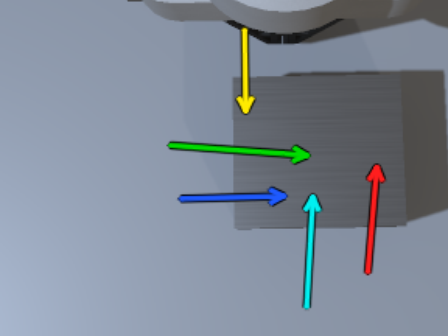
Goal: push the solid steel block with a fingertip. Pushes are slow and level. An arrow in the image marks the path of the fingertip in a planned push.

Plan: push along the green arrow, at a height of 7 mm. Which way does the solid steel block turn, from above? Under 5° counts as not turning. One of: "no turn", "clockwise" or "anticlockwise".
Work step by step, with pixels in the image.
The push goes from (170, 145) to (306, 155).
In the image, it goes mostly right.
The center of mass is at (316, 155).
The push's line passes through the center of mass.
Pushing right, through the center of mass, slides it with almost no turn.
Answer: no turn
